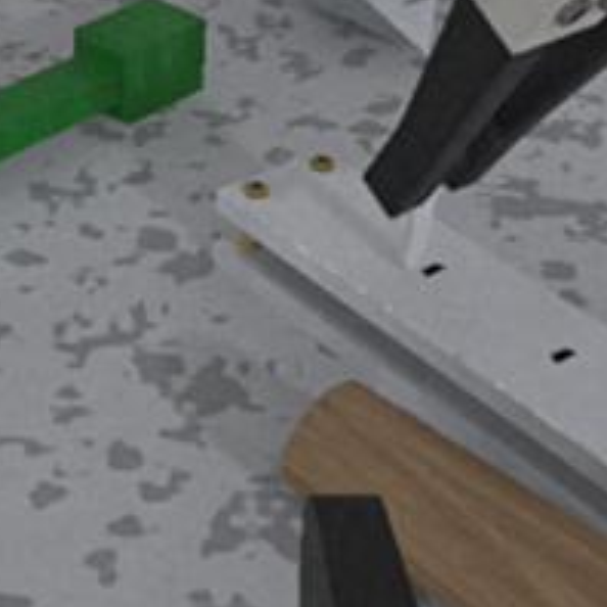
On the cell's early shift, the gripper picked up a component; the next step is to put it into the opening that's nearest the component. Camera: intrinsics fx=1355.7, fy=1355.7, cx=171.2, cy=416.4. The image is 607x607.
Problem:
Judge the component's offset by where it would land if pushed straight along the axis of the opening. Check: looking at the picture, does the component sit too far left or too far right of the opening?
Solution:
Too far left
